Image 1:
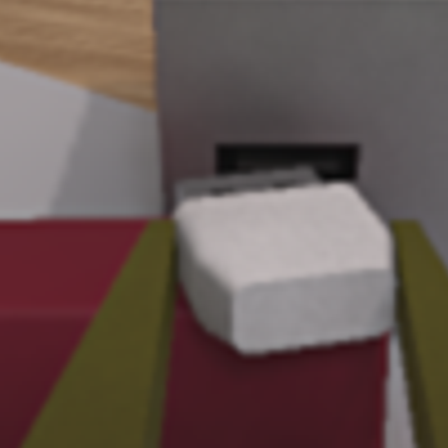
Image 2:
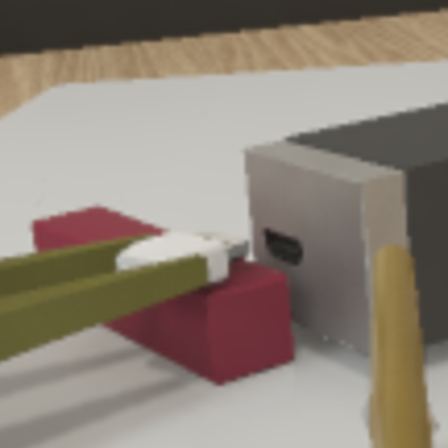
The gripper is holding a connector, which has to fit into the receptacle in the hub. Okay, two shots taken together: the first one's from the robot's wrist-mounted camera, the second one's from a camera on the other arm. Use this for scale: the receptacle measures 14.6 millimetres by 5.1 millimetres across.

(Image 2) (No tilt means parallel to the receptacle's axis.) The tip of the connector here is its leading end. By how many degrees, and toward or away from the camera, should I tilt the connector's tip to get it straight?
14 degrees, toward the camera.
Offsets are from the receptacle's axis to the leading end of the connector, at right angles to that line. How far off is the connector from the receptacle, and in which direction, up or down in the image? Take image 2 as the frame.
3.5 mm up
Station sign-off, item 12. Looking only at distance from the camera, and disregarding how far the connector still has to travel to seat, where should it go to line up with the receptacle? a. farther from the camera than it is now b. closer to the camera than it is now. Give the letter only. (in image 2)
b
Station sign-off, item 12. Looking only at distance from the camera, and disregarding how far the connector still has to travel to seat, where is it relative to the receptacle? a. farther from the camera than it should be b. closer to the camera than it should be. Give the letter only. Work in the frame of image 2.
a
